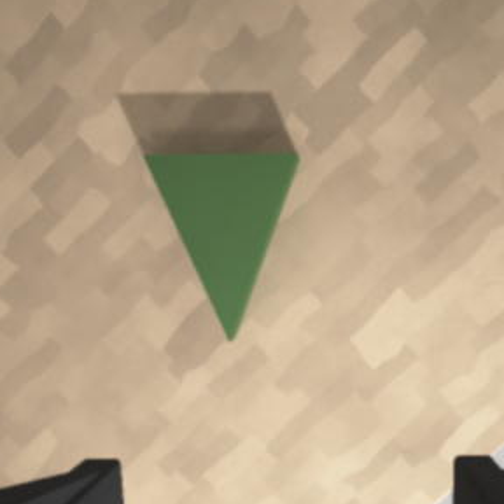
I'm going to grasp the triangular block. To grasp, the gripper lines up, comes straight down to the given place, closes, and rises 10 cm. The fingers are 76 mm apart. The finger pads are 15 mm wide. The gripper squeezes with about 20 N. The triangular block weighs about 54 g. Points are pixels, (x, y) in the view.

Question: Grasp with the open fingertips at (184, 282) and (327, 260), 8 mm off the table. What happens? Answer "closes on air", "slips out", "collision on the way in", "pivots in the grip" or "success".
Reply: success
